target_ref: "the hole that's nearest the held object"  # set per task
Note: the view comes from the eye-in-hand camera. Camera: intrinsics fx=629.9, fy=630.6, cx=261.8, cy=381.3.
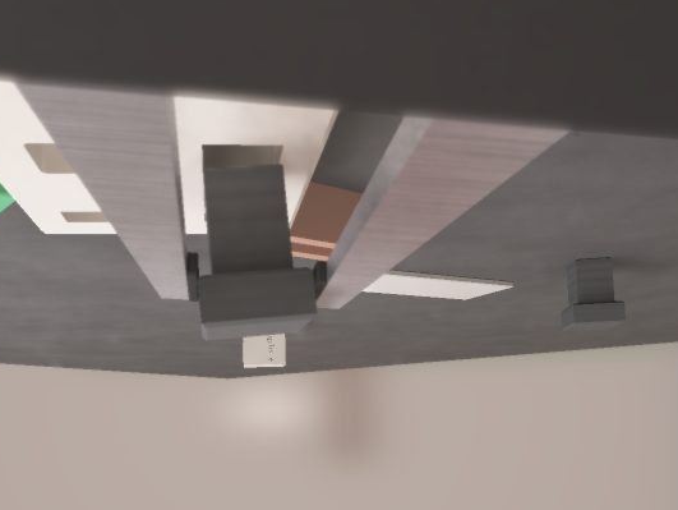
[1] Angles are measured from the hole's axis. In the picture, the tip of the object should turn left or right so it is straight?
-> right
